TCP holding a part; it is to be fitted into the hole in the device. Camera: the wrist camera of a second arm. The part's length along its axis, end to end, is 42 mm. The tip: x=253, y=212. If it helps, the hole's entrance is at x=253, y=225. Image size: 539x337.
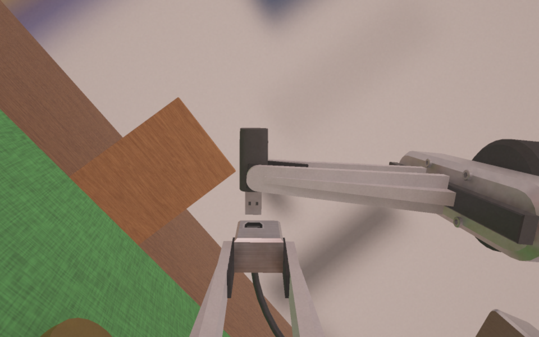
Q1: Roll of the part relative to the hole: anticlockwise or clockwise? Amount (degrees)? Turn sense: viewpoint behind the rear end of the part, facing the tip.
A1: Unclear from this view: somewhere between 12° clockwise and 18° anticlockwise. A closer look or another angle would help.

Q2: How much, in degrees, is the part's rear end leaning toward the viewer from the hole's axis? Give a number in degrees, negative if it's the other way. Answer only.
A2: 0
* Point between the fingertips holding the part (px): x=247, y=173
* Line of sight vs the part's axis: 72°
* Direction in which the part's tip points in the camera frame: [-0.02, 0.98, 0.18]
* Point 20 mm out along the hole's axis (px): x=253, y=186
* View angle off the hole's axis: 70°
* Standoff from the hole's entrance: 6.6 mm
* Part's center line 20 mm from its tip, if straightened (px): x=253, y=172
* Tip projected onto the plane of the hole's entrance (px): x=253, y=225
